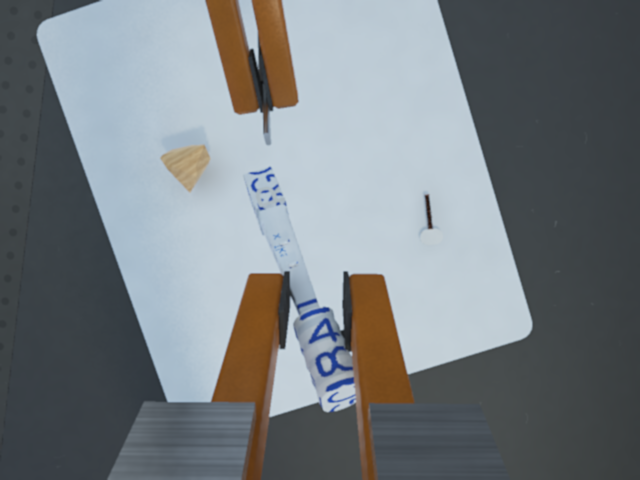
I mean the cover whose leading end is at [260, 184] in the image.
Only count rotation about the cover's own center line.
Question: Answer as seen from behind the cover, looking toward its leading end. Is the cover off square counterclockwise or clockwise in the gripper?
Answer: Counterclockwise
